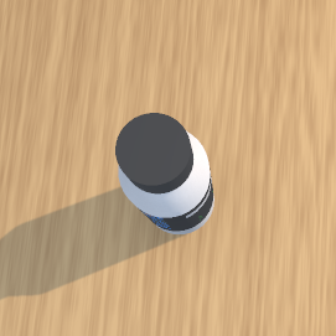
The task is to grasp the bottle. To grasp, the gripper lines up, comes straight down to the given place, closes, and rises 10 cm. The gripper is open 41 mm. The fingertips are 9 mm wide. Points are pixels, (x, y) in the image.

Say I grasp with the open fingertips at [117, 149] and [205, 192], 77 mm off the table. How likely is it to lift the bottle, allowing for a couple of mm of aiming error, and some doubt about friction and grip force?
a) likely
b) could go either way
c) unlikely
a
